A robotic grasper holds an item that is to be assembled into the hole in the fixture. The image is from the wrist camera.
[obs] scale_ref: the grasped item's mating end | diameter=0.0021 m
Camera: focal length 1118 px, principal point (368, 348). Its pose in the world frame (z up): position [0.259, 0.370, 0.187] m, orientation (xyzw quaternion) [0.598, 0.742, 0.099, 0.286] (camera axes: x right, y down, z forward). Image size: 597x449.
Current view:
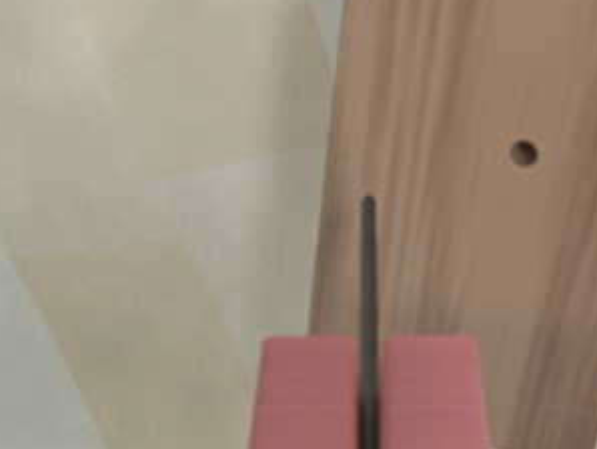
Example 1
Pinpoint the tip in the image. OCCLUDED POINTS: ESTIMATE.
(368, 193)

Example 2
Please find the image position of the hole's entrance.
(523, 154)

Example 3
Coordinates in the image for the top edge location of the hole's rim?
(524, 141)

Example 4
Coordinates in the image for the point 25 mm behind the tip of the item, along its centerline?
(368, 286)

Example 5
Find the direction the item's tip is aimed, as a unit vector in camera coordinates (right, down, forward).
[0.00, -0.53, 0.85]

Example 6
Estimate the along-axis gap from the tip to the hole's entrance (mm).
12.0

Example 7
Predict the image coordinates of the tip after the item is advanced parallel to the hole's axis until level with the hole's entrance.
(394, 161)

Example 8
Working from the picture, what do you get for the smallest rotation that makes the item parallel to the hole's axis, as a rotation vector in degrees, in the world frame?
[18, 1, 0]

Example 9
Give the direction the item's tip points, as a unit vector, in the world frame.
[0.02, -0.31, -0.95]

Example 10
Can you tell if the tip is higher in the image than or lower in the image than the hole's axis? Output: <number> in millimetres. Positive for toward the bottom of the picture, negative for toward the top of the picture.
3.1

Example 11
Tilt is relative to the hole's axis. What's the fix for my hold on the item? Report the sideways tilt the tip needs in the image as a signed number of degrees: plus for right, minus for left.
18°

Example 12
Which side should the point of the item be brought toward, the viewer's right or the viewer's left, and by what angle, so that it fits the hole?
The viewer's right, 18°

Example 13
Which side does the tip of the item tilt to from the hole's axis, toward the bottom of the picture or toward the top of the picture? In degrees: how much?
1° up

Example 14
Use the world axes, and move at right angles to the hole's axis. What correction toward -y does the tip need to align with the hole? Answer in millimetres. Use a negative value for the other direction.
-17.5

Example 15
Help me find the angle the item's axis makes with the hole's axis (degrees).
18
